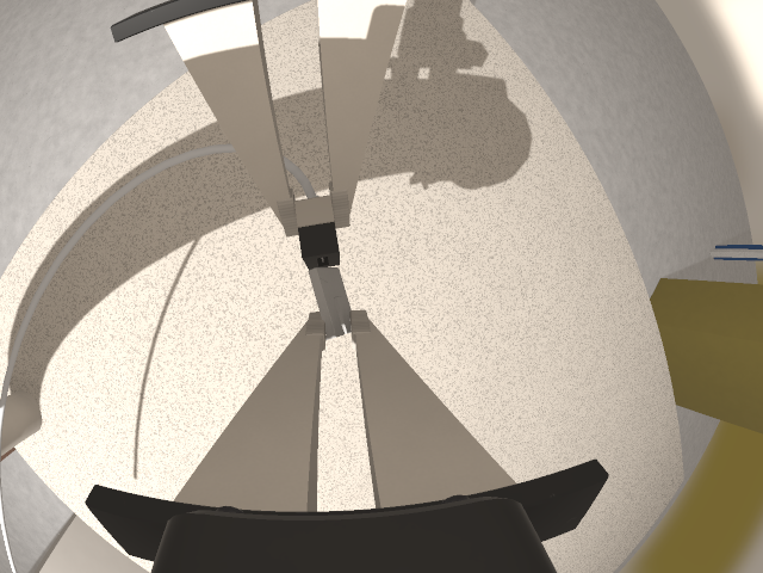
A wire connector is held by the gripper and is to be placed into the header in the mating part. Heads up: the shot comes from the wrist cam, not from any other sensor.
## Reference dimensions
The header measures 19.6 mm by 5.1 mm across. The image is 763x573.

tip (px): (324,268)
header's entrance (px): (322,262)
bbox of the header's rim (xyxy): [315, 256, 329, 266]
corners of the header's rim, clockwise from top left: (315,258), (327,256), (329,264), (318,266)
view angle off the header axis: 78.9°
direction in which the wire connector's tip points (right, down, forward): [-0.29, -0.95, 0.08]
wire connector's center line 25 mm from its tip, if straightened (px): (333,325)
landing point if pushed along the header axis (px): (322,261)
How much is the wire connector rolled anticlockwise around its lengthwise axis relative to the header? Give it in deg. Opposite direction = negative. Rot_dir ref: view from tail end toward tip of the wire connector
30.8
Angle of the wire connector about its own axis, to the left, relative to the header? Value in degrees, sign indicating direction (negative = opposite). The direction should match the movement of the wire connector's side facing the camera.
30.8
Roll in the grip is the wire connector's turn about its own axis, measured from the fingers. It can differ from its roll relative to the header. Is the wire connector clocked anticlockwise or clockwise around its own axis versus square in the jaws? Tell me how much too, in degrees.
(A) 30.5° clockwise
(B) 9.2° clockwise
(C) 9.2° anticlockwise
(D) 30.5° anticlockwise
D
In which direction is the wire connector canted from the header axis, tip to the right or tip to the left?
left
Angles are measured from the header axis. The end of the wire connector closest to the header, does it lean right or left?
It leans left.
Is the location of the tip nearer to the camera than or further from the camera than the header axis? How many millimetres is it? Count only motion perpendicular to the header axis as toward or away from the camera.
Hard to tell from this view: probably between 9 mm nearer and 3 mm further. I'd look again from closer, or from another side.
